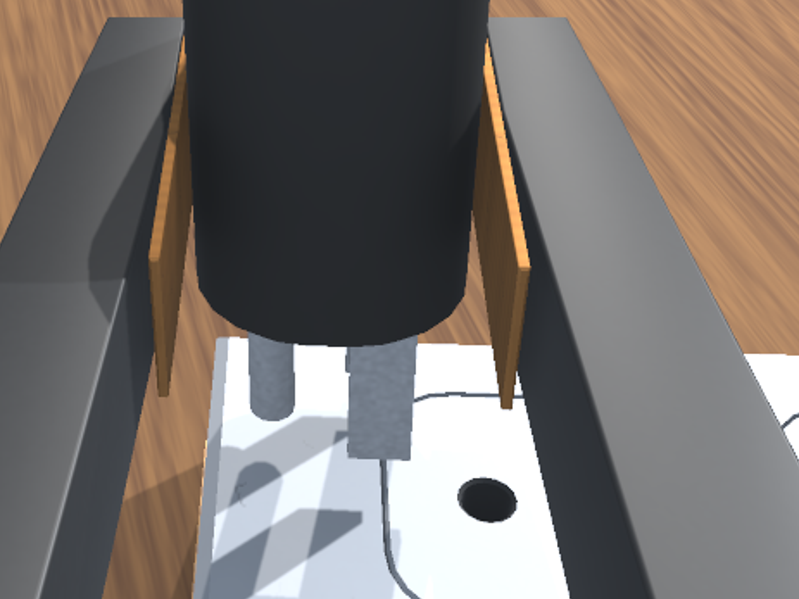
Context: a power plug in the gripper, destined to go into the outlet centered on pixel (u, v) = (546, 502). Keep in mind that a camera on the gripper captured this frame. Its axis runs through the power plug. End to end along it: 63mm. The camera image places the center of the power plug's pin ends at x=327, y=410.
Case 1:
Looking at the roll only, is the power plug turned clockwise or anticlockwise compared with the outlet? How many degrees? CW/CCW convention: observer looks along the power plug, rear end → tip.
0.0°

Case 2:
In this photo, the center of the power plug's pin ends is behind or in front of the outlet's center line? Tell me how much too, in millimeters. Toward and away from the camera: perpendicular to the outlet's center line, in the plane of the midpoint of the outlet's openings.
4.8 mm behind

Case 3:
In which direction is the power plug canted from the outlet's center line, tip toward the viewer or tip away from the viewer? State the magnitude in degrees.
0.9° toward

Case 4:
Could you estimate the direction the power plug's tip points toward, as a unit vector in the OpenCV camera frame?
[0.07, 0.84, 0.54]

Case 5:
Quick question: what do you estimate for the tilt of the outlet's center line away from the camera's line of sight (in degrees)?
42.3

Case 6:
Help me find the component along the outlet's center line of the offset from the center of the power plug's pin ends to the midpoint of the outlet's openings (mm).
4.1

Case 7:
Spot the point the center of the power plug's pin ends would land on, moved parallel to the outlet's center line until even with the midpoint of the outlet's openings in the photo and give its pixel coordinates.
x=326, y=438
